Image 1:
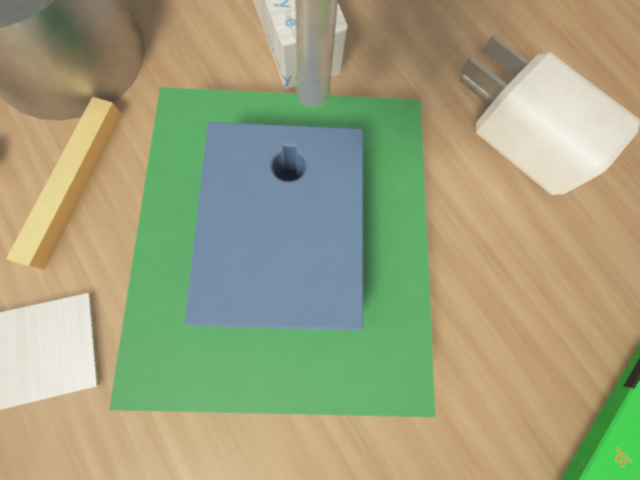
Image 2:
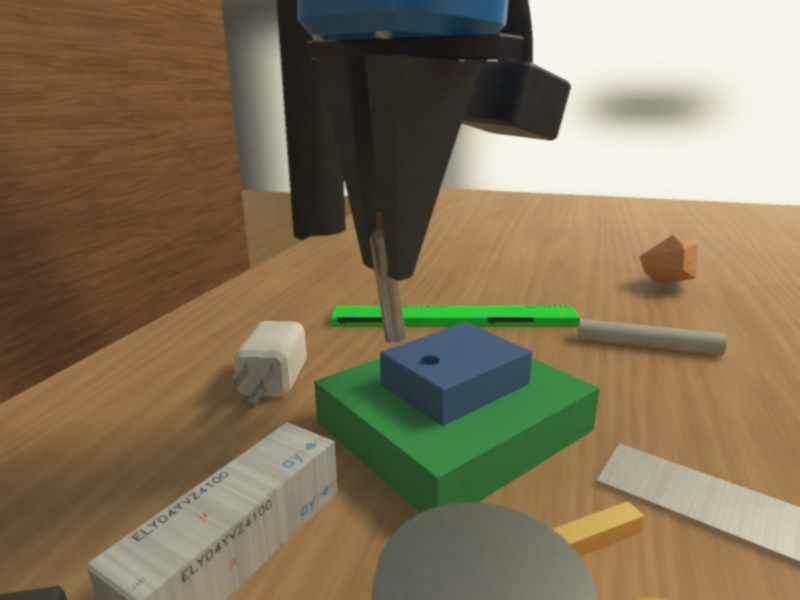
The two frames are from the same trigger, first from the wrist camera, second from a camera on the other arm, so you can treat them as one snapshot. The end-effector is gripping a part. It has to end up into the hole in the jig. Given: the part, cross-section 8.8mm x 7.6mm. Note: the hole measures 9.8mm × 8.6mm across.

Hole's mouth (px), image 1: [288, 165]
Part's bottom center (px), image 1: [313, 93]
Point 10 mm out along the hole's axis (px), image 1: [287, 145]
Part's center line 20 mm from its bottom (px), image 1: [316, 10]
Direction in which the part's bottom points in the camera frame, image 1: [-0.04, 0.39, 0.92]
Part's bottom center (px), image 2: [396, 337]
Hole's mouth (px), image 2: [428, 359]
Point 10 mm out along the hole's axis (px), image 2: [429, 338]
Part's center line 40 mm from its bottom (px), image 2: [383, 244]
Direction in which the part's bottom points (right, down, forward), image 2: [0.12, 0.89, 0.44]
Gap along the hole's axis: 11.9 mm
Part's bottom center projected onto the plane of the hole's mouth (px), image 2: [396, 363]
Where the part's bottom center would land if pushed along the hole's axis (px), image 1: [312, 122]
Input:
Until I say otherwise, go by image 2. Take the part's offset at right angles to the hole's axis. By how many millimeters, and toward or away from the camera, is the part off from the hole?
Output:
3.7 mm toward the camera.
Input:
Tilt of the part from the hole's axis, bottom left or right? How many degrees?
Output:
Right, 6°
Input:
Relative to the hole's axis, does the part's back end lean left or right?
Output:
Left
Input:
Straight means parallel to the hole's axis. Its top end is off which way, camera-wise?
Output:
Toward the camera.
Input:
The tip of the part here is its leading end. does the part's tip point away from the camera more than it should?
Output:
yes
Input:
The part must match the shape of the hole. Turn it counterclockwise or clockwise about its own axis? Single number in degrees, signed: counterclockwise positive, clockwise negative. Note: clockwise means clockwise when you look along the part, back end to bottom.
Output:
-2
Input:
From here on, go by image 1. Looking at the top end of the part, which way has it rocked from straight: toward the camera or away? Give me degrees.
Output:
Away from the camera, 8°
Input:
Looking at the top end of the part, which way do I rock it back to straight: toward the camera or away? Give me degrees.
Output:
Toward the camera, 8°
